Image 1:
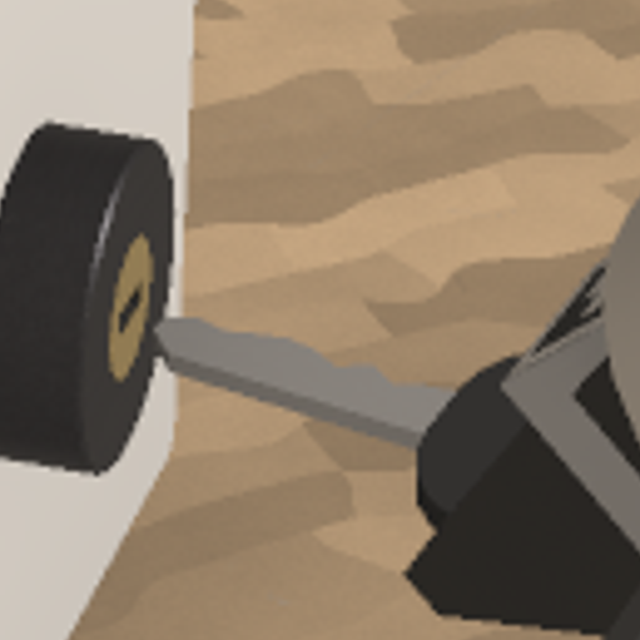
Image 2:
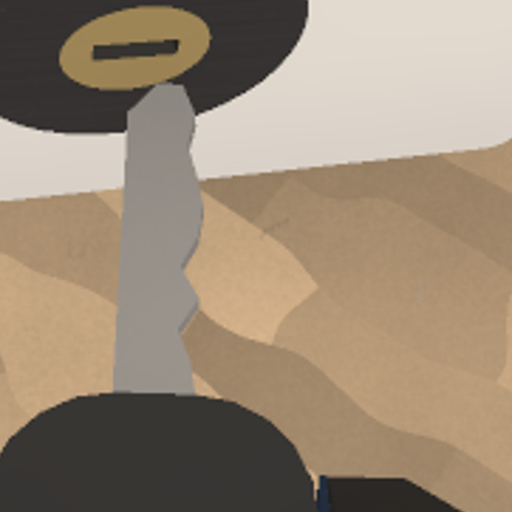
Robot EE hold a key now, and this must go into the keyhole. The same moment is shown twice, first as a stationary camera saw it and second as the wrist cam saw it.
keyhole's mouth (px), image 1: [130, 308]
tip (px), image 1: [160, 332]
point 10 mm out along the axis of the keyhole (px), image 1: [237, 326]
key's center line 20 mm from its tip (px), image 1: [353, 393]
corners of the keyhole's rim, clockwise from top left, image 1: [142, 277], [141, 301], [118, 339], [119, 314]
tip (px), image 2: [170, 90]
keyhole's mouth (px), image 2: [135, 49]
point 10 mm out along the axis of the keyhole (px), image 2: [158, 154]
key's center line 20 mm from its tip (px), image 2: [161, 298]
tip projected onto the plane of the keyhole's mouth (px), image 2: [165, 69]
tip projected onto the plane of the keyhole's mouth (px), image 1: [138, 329]
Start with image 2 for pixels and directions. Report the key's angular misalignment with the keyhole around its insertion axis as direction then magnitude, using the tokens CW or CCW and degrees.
CCW 10
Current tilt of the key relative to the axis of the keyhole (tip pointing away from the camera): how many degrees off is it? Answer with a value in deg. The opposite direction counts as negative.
3
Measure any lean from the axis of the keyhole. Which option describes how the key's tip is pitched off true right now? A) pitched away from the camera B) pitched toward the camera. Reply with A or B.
A
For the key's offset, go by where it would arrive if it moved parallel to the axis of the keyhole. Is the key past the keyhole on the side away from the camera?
Yes
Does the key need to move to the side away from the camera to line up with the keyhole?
No
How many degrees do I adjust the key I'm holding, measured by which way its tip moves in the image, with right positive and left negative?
-14°
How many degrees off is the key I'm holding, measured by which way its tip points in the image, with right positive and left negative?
14°
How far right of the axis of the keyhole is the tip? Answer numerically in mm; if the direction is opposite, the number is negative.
2.2
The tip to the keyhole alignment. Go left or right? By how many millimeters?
2.2 mm left
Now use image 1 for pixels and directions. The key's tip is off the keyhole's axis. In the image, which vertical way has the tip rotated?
Up
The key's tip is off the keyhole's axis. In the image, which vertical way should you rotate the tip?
Down
